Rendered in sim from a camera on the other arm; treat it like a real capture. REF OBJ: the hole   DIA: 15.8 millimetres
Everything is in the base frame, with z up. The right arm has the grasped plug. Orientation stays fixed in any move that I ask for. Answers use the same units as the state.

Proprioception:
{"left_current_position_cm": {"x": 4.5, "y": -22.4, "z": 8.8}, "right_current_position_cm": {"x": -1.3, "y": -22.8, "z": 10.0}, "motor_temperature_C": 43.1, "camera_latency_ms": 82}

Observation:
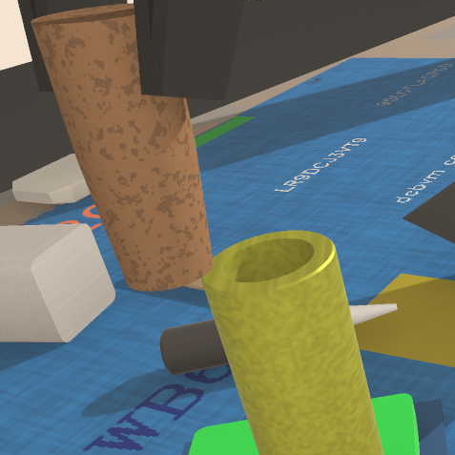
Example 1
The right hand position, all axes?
{"x": -1.3, "y": -22.8, "z": 10.0}
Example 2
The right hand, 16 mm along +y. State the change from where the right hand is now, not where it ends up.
{"x": 0.0, "y": 1.6, "z": 0.0}
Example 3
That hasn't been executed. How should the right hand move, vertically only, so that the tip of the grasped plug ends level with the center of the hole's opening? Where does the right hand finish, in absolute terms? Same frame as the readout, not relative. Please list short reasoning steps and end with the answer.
Now at {"x": -1.3, "y": -22.8, "z": 10.0}
Move by {"x": 0.0, "y": 0.0, "z": -0.8}
x: -1.3 + 0.0 = -1.3
y: -22.8 + 0.0 = -22.8
z: 10.0 - 0.8 = 9.2
Answer: {"x": -1.3, "y": -22.8, "z": 9.2}
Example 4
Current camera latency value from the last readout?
82 ms
